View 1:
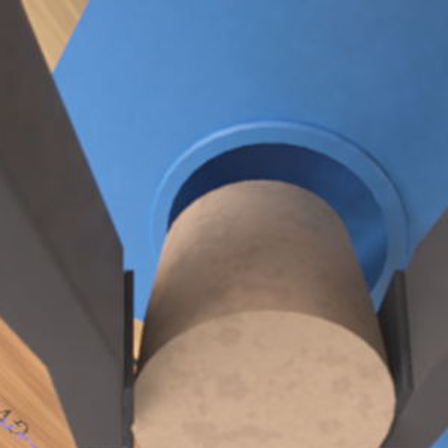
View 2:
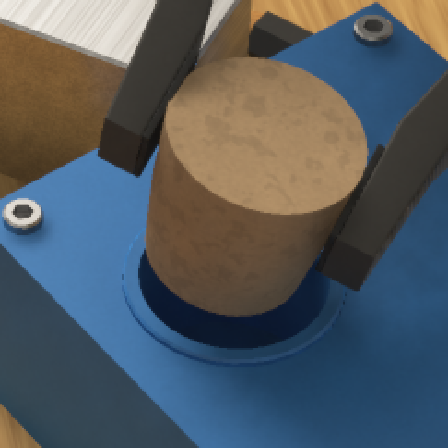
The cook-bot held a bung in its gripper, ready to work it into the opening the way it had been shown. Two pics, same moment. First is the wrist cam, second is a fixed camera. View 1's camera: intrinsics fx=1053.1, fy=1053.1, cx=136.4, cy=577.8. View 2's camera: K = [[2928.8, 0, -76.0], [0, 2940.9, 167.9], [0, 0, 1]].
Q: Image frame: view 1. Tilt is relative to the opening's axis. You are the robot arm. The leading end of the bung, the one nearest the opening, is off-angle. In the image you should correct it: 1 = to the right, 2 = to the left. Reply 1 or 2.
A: 1
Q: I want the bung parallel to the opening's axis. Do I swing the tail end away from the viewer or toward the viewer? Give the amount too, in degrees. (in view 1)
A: away, 2°
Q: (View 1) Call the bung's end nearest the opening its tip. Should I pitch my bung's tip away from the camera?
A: No.
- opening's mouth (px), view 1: (275, 244)
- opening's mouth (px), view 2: (234, 276)
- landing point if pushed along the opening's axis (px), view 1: (261, 242)
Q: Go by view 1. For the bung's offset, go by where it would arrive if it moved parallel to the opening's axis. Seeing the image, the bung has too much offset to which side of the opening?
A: The left
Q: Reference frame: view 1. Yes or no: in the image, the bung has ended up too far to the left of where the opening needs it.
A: Yes
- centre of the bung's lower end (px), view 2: (224, 251)
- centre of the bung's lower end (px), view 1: (255, 265)
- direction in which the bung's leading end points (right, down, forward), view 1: [0.04, -0.80, 0.59]
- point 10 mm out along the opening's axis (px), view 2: (237, 229)
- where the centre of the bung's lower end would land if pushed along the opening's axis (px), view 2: (222, 272)
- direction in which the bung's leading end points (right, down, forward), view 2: [-0.15, 0.64, 0.75]
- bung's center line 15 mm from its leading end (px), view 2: (248, 185)
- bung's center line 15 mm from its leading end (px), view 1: (258, 346)
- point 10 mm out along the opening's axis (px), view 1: (262, 295)
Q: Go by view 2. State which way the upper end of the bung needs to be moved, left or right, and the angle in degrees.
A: Left, 10 degrees
